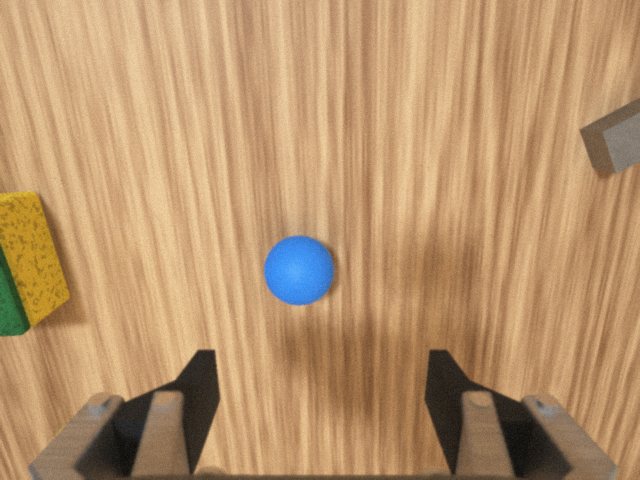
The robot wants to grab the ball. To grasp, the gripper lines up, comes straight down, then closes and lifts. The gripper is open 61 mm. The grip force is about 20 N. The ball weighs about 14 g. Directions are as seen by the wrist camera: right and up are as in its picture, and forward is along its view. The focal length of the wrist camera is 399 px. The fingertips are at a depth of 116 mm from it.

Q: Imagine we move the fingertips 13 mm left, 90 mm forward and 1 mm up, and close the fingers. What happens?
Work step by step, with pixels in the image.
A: Open fingertips: [237, 314] and [355, 314]
Their height above the table: 20 mm
Way in: clear.
The fingers overlap it by 6 mm from their tips.
They only catch its edge, so the first finger pushes it aside.
Answer: A finger catches its edge, and pushes it aside.

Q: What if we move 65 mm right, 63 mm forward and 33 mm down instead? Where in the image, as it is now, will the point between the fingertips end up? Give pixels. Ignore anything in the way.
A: [466, 402]

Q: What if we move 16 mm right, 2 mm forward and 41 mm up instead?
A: [375, 233]

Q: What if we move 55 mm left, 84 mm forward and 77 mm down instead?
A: [211, 472]

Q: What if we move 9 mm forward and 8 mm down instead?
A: [322, 391]
